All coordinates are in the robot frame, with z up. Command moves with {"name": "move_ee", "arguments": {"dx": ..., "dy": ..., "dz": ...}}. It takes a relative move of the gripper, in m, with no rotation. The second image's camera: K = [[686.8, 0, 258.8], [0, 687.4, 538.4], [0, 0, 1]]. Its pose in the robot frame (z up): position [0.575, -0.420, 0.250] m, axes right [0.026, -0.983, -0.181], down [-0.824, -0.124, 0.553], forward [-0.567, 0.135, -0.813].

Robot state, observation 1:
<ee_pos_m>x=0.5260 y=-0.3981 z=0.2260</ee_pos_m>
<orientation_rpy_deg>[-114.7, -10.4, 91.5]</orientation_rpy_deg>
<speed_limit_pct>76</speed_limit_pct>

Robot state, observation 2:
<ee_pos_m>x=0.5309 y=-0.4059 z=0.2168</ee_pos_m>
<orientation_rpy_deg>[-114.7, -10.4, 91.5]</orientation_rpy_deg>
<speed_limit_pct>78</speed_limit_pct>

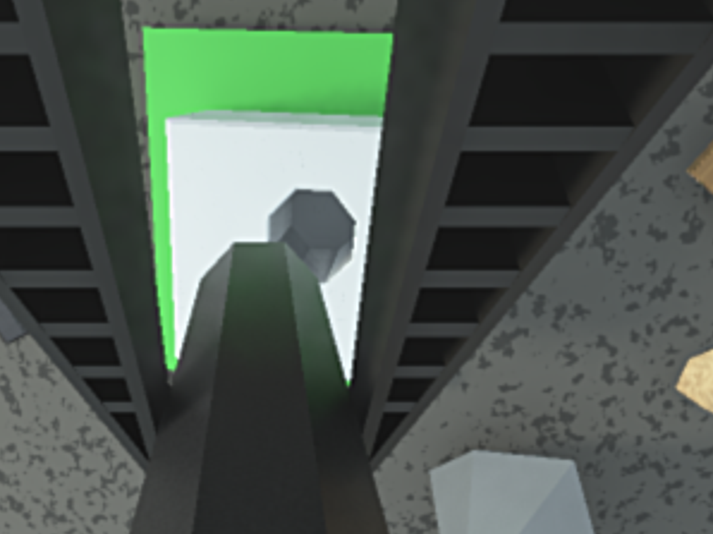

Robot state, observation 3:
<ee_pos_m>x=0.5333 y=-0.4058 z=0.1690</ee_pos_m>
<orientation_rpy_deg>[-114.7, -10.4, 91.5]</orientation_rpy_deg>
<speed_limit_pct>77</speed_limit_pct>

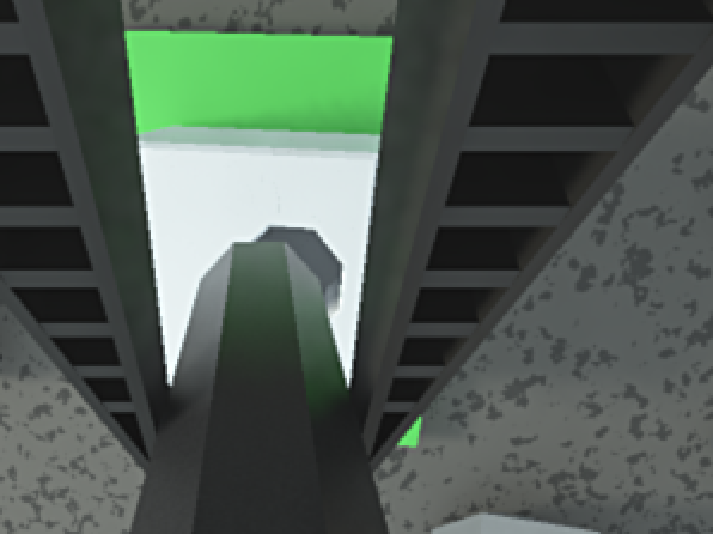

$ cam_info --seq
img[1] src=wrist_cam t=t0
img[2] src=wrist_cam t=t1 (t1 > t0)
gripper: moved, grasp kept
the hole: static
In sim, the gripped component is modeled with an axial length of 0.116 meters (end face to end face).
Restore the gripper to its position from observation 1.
{"name": "move_ee", "arguments": {"dx": -0.0073, "dy": 0.0077, "dz": 0.0570}}
